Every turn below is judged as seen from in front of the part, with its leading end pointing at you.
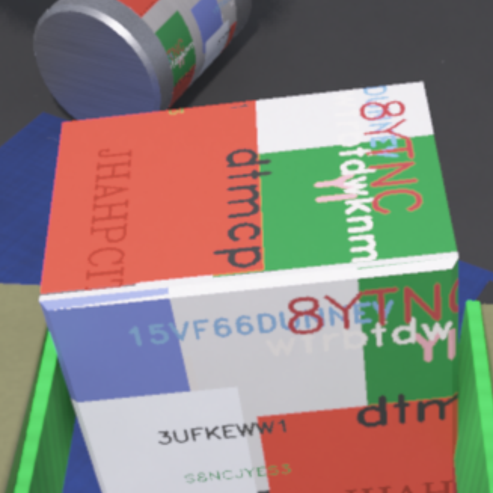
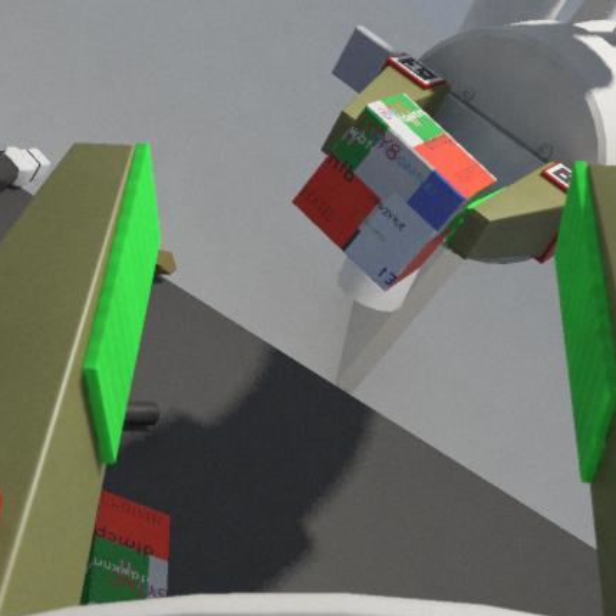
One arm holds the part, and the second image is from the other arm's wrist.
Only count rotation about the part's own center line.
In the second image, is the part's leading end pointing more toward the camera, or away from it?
toward
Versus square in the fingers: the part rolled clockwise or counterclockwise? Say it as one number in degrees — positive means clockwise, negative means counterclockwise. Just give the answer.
8
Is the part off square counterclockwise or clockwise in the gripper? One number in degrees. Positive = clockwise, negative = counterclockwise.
8
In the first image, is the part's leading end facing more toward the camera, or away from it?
away
